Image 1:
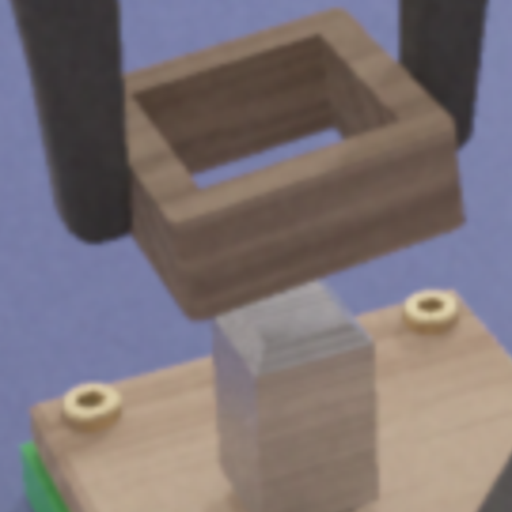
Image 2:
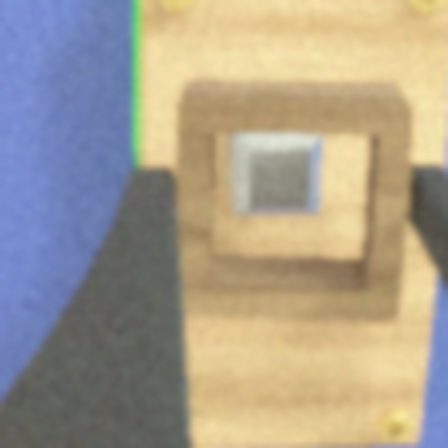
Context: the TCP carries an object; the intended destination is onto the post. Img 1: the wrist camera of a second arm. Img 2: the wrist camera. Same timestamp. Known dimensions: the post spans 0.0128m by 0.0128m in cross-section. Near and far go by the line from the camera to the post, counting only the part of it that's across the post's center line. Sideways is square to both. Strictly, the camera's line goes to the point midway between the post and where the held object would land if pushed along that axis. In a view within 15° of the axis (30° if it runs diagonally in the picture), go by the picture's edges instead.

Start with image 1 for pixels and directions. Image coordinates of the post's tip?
[291, 310]
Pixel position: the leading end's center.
[278, 205]
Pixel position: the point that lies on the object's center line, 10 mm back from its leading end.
[265, 121]
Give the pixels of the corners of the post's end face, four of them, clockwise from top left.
[234, 299], [315, 278], [348, 321], [266, 344]
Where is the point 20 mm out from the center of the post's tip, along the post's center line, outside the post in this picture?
[284, 140]
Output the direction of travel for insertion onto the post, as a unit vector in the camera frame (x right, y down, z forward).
[-0.02, 0.91, 0.41]
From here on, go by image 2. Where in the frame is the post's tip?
[279, 178]
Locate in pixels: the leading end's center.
[290, 185]
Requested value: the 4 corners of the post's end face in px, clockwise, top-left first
[250, 149], [310, 149], [308, 207], [248, 207]
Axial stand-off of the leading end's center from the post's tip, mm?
11 mm
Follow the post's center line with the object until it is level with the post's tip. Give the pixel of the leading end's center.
[281, 161]
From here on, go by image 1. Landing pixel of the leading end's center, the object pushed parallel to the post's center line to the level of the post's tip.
[282, 297]
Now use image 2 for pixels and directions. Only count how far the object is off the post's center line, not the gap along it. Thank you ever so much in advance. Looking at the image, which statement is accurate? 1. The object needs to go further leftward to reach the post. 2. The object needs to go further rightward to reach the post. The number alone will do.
1
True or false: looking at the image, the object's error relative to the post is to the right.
True
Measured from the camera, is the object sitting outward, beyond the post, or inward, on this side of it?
Inward
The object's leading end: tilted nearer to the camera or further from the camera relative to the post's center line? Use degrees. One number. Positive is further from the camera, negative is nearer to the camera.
2.4
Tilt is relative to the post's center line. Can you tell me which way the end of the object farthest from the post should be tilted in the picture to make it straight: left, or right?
Right
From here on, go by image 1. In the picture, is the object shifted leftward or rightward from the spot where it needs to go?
It's shifted leftward.
